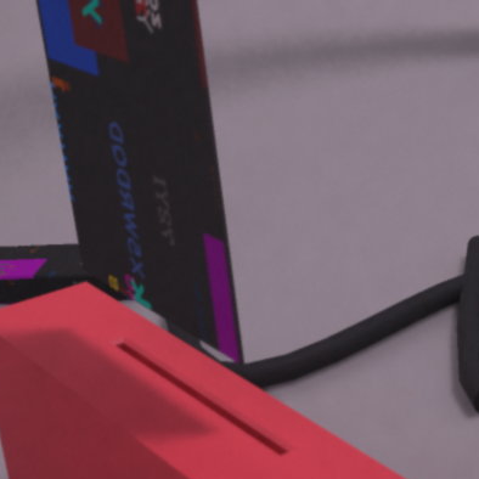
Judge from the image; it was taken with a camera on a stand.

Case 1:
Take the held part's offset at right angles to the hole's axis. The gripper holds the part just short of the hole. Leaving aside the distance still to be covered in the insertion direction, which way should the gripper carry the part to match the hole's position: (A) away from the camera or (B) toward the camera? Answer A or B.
B
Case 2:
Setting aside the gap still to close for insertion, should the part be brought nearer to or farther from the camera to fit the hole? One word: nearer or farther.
nearer
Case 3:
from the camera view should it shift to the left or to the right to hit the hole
to the right
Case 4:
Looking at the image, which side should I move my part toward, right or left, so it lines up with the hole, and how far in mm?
Right, 4.1 mm
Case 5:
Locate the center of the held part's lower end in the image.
(157, 313)
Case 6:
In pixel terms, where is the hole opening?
(194, 390)
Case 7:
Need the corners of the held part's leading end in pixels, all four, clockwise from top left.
(86, 272), (91, 271), (239, 360), (234, 362)
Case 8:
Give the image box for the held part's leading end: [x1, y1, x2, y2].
[86, 271, 239, 362]
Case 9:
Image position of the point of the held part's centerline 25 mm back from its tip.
(134, 167)
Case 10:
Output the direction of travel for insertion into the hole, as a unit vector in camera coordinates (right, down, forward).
[0.06, 0.92, 0.39]
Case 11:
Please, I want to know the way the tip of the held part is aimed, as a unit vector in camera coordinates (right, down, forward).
[0.06, 0.92, 0.39]
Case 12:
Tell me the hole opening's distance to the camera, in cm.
23.5 cm
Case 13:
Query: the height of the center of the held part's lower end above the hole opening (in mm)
11.0
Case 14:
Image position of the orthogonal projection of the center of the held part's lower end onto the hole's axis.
(185, 328)
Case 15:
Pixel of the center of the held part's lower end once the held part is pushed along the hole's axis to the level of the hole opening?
(166, 373)
